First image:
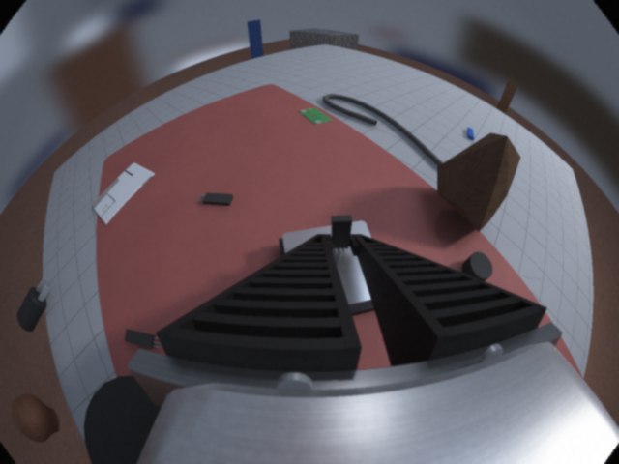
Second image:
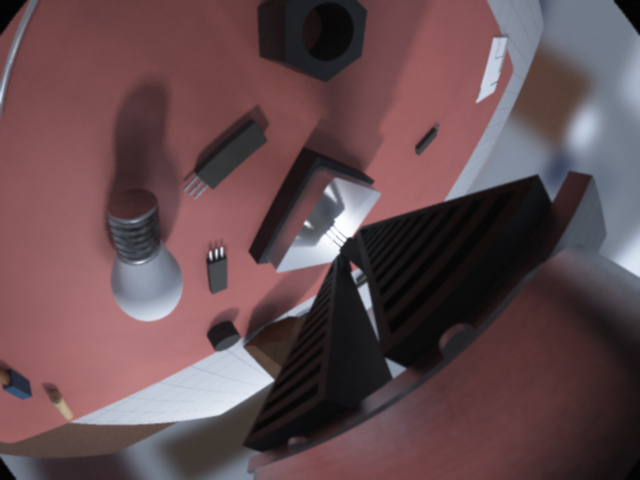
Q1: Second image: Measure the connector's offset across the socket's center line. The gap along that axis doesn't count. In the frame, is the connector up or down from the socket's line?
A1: It's up from the line in the frame.

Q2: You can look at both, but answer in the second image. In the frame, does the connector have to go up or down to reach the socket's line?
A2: It has to go down in the frame.

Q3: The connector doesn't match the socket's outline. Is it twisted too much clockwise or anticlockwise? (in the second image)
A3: clockwise

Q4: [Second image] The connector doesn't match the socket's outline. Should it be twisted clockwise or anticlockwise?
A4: anticlockwise

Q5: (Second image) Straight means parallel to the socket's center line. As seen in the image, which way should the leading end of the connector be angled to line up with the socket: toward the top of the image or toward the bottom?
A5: top

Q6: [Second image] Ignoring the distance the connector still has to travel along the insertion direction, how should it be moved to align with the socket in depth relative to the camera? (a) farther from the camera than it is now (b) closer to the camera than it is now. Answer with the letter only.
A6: a

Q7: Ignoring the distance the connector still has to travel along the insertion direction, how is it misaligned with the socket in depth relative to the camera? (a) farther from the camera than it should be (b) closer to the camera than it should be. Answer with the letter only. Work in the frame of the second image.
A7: b

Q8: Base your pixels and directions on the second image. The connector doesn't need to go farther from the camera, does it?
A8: Yes, it does.
